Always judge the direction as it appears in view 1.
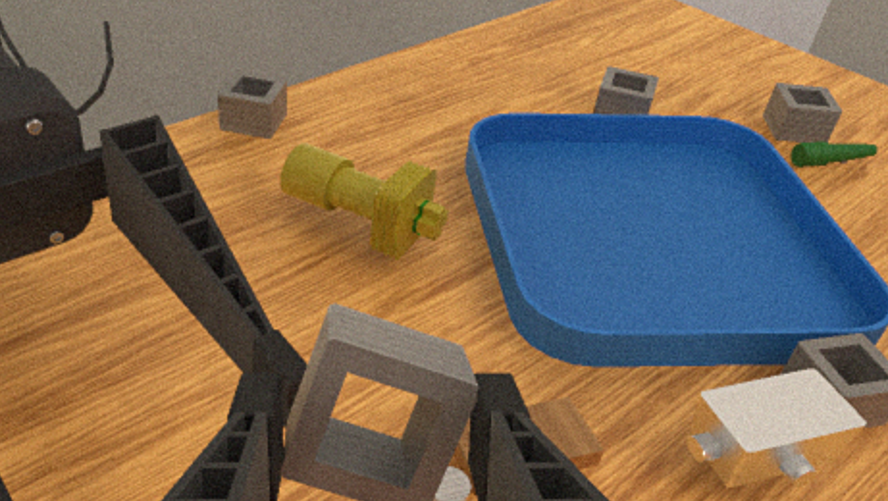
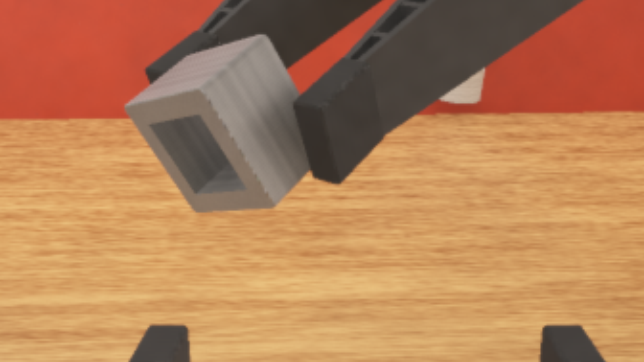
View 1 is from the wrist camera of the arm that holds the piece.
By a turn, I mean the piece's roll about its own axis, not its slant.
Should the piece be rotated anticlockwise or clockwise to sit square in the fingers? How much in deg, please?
20 degrees anticlockwise
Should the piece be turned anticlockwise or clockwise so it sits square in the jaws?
Anticlockwise
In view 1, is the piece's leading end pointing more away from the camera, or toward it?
Away
